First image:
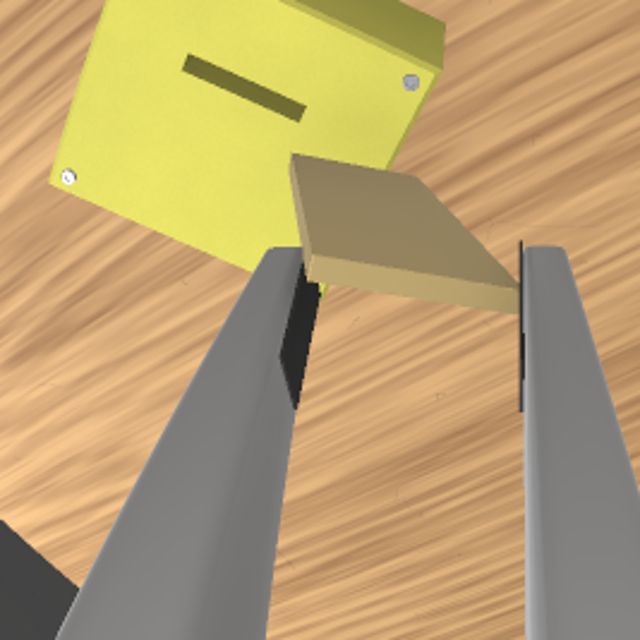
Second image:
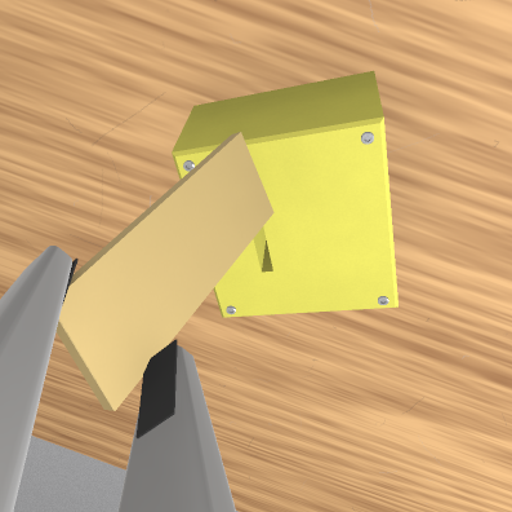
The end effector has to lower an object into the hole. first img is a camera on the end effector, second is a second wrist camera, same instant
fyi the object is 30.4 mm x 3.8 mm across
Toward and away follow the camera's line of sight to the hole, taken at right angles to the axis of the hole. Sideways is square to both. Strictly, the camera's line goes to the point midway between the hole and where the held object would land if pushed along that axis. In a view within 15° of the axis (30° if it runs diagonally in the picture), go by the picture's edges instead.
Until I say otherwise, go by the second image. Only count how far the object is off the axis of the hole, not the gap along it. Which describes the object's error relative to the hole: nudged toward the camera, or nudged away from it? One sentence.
It's nudged toward the camera.
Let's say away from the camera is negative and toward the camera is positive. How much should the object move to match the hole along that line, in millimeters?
-31.8 mm
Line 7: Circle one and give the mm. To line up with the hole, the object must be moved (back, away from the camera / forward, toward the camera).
Back, away from the camera, 31.8 mm
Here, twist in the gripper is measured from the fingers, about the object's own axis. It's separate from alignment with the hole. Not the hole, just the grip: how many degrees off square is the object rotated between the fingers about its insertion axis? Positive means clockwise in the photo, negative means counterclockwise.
14.3°
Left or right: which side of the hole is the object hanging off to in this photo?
left
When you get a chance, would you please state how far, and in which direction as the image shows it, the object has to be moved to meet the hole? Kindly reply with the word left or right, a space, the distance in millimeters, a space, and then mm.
right 6.3 mm
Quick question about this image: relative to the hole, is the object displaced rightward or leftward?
It's displaced leftward.
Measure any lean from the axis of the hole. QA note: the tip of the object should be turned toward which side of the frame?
Left
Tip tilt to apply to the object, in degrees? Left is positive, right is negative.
+18.4°
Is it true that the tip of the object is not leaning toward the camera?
No
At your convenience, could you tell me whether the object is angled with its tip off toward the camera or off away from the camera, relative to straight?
Toward
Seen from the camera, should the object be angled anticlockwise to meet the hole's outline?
No
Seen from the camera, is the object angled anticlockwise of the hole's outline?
Yes
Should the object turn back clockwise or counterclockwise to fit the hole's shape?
clockwise
